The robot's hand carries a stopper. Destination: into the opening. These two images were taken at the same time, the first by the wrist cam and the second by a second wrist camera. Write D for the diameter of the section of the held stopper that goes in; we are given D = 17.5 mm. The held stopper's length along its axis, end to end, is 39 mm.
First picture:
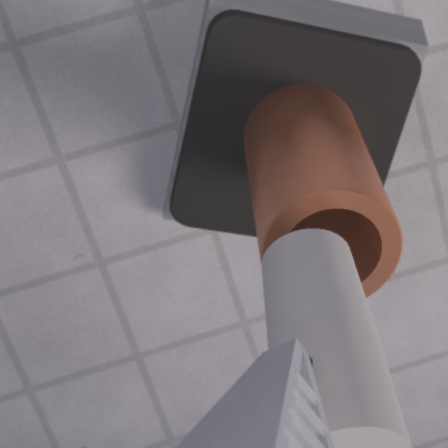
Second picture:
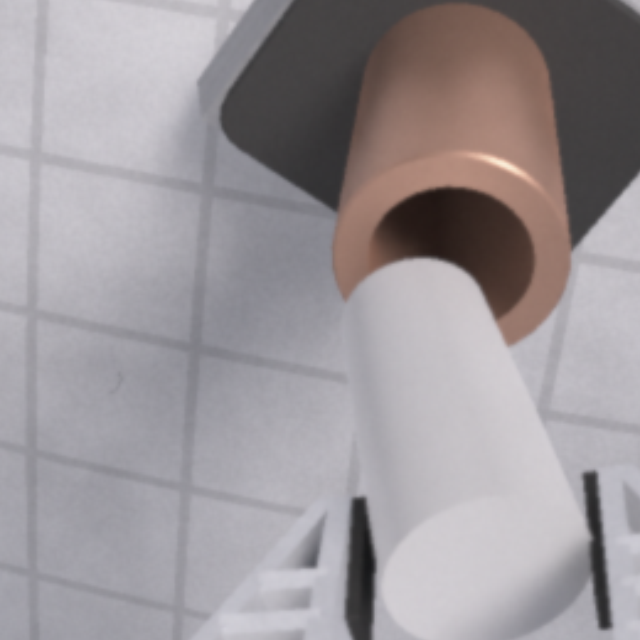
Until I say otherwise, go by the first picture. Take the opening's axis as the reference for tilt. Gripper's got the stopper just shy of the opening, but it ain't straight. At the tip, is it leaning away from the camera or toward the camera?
Toward
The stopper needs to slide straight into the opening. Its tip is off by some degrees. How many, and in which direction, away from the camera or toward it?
12 degrees, toward the camera.
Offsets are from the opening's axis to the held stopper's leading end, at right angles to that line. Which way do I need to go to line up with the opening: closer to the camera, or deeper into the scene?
Deeper into the scene.
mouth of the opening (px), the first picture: (332, 251)
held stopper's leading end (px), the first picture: (306, 261)
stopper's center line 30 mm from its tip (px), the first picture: (336, 411)
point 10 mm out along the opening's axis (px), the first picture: (341, 284)
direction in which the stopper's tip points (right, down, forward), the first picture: [-0.15, -0.62, 0.77]
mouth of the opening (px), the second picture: (451, 261)
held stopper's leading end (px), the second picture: (413, 320)
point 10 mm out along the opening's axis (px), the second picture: (449, 309)
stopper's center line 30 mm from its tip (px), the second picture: (469, 508)
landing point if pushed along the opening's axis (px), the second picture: (415, 295)
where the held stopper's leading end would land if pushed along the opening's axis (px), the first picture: (302, 244)
